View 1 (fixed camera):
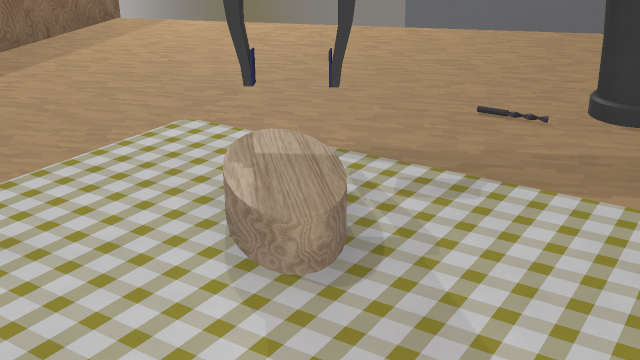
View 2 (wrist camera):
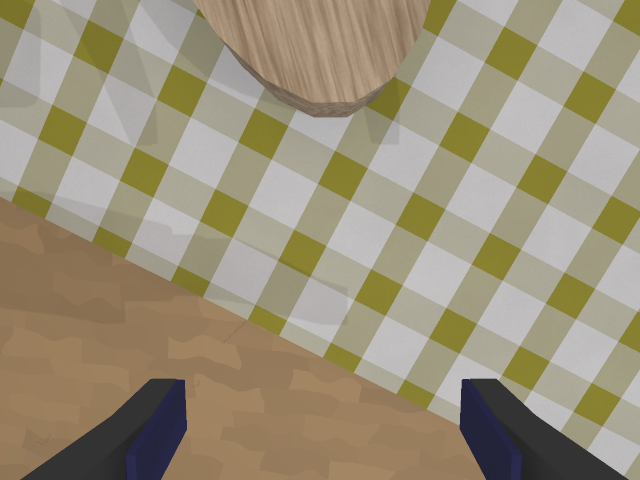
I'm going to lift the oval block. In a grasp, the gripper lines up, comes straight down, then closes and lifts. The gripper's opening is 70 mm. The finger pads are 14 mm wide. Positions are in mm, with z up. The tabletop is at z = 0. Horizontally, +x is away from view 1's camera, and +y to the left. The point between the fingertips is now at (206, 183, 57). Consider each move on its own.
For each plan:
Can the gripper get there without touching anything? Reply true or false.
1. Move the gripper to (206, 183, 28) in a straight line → true
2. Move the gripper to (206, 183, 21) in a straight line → true
